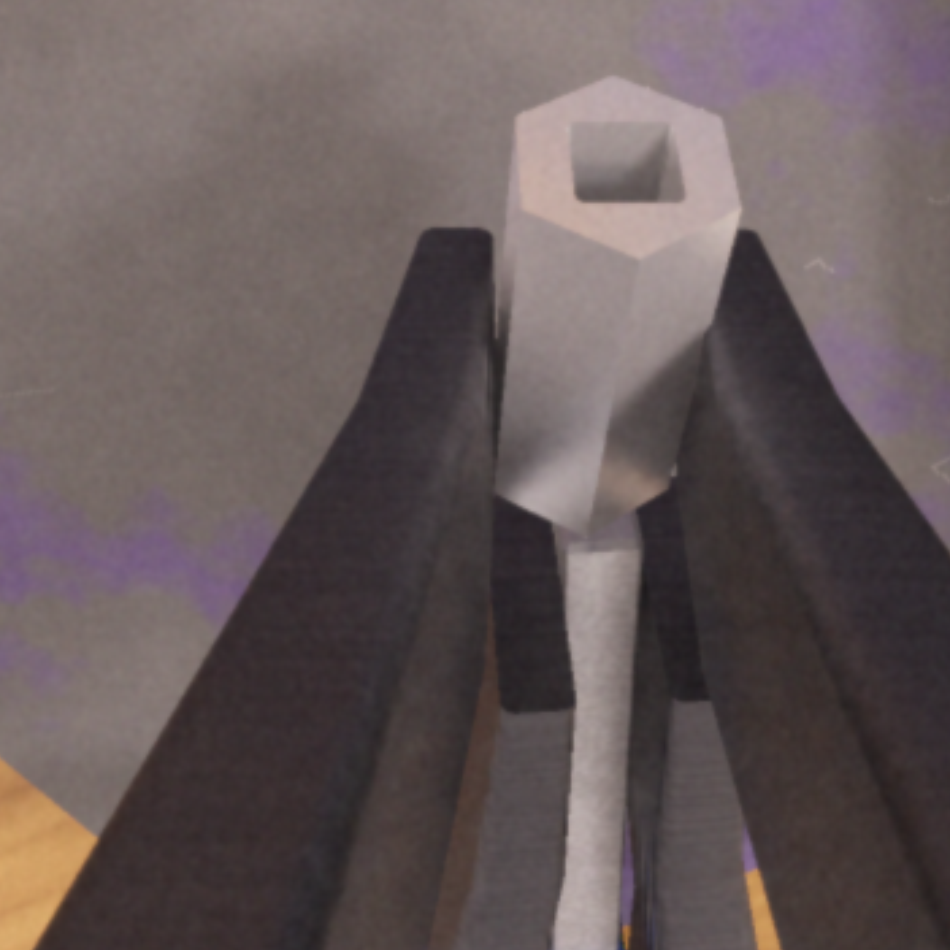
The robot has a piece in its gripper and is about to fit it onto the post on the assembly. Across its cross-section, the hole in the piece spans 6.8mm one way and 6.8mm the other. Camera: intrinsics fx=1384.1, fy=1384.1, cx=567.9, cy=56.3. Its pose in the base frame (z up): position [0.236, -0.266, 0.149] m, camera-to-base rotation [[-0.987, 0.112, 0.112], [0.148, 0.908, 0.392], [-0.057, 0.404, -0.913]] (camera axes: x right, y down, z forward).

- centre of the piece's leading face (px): [577, 447]
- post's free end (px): [598, 516]
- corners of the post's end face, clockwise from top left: [561, 494], [626, 490], [636, 539], [569, 543]
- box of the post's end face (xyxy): [561, 490, 636, 543]
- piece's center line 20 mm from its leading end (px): [604, 287]
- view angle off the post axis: 46°
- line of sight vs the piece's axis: 32°
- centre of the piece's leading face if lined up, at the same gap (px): [601, 445]
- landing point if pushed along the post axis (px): [574, 518]

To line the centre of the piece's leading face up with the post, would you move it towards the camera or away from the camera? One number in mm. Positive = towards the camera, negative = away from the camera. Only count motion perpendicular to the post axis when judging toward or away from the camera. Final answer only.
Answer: -0.3

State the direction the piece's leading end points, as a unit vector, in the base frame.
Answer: [0.24, 0.92, -0.32]

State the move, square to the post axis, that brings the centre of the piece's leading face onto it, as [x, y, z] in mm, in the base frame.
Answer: [-1.8, 0.3, -0.3]

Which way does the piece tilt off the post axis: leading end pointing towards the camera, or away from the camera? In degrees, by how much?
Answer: 17° away

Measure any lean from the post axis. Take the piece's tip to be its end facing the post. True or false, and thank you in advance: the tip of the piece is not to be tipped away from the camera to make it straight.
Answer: True

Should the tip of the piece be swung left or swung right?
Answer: It should be swung right.

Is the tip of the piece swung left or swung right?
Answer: It's swung left.

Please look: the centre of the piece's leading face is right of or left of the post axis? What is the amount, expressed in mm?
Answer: 1.9 mm left

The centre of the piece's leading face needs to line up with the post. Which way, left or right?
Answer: right

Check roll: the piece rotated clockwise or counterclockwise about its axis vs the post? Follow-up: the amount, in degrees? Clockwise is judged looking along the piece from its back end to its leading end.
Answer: 1° clockwise
